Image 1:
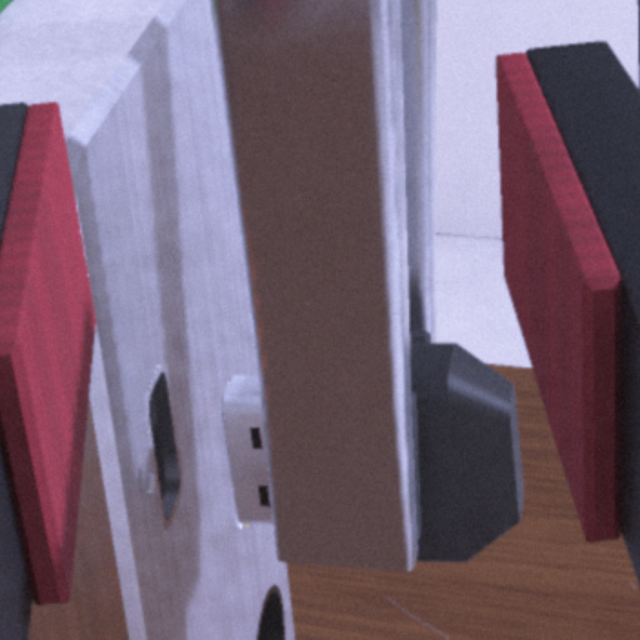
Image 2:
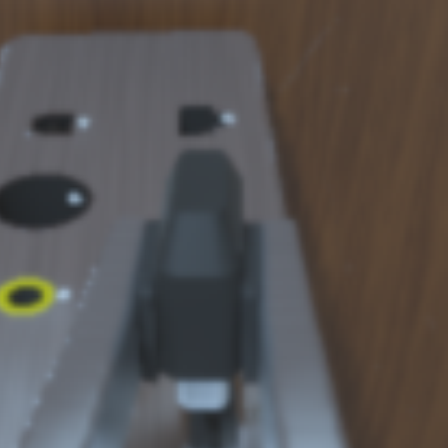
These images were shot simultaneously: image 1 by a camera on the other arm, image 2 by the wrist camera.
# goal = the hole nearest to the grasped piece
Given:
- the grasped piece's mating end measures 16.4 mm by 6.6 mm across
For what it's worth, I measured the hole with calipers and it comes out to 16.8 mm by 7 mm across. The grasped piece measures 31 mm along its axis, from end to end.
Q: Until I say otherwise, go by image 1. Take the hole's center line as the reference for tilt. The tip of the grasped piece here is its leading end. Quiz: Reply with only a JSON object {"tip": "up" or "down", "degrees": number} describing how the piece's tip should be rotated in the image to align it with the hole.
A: {"tip": "up", "degrees": 2}

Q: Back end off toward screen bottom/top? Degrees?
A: Toward screen top, 2°

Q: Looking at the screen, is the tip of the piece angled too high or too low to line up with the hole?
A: Too low

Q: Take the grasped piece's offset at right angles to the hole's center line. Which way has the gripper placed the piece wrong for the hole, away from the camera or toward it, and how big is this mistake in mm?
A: Away from the camera, 1.3 mm.
